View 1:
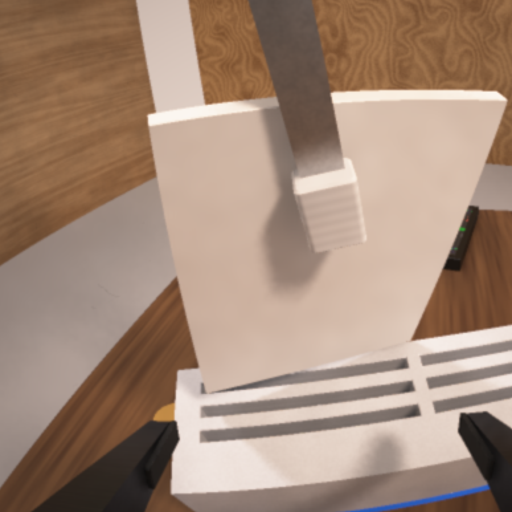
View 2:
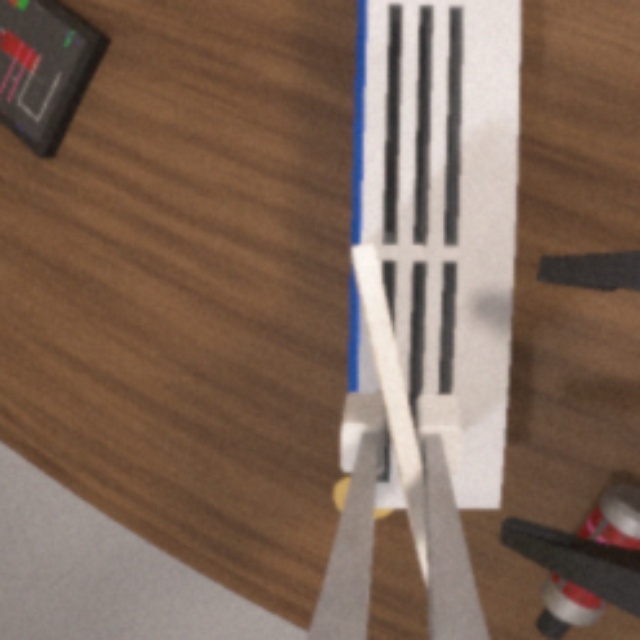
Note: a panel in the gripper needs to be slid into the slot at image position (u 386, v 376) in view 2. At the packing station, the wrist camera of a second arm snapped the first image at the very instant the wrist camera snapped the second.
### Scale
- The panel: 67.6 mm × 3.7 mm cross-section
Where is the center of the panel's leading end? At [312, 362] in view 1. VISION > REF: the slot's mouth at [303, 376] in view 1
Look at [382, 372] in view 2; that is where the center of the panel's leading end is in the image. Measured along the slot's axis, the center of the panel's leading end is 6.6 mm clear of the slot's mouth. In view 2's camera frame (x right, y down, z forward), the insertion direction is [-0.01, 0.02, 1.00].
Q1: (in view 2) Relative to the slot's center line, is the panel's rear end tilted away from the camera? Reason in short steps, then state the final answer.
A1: If it were straight, the panel would be seen about 16° from end-on
It's seen about 8° from end-on
Its rear end leans 16 - 8 = 8° toward the camera, so its leading end points away from the camera
So: no
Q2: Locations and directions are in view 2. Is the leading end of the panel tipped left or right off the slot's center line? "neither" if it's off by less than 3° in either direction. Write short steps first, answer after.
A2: Leading end at [382, 372]
50 mm back along its center line: [392, 402]
If it were straight, that would be at [383, 436]
The difference has a component of 9.7 px right
At about 4.66 px/mm, that's 9.7 / 4.66 = 2.1 mm
Its rear end leans asin(2.1 / 50) = 2° that way, so its leading end points left
So: neither
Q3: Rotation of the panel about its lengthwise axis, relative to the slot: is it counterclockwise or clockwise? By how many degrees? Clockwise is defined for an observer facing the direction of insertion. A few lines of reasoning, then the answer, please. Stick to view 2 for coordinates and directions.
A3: Across its leading end, its midline runs from [376, 373] to [389, 370]
Matched to the slot, that would run from [376, 371] to [389, 372]
So it's rolled about 13° counterclockwise
So: counterclockwise, 13°
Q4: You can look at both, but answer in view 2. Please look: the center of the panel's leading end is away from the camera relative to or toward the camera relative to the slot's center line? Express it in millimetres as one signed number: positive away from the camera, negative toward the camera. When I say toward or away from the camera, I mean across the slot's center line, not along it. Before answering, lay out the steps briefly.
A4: View 2: leading end at [382, 372], slot at [386, 376]
View 1: leading end at [312, 362], slot at [303, 376]
Let g be the gap along the axis, d the offset away from view 2's camera, and s the offset to the right in view 2
s ≈ -0.9 mm
In view 2 it looks -1.4 mm out along the axis: 0.29 g + 0.96 d + 0.01 s = -1.4
In view 1 it looks 4.0 mm out along the axis: 0.5 g + 0.02 d - 0.86 s = 4.0
Solving: g = 6.6 mm, d = -3.4 mm
So: -3.4
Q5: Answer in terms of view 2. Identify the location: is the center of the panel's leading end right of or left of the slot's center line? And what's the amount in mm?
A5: left, 0.9 mm
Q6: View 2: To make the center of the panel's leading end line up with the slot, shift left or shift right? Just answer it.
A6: right
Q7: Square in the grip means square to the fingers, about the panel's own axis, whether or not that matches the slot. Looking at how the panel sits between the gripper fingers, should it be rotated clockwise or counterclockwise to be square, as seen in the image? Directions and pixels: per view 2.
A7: Clockwise
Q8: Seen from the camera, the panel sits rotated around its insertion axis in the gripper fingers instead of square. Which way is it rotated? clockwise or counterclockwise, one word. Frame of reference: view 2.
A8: counterclockwise
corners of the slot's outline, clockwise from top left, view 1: [201, 382], [406, 357], [409, 367], [200, 393]
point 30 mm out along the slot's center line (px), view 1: [293, 320]
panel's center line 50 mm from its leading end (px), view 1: [330, 246]
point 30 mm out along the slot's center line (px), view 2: [387, 410]
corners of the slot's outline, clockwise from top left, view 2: [381, 260], [396, 261], [390, 483], [376, 482]
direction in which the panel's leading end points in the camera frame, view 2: [-0.05, 0.17, 0.98]
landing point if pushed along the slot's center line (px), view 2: [382, 365]
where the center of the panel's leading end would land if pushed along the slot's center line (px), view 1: [313, 372]
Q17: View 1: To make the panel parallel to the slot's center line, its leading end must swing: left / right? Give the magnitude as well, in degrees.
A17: right, 9°
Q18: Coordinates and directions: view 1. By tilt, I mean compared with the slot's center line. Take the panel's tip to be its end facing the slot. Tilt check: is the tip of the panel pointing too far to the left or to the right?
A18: left
